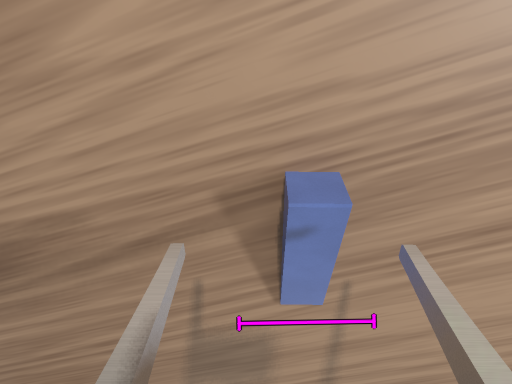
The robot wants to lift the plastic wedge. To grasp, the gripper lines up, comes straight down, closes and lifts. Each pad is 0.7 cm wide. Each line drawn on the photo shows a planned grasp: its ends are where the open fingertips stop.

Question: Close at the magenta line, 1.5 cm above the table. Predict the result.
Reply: The fingers miss it, and close on air.
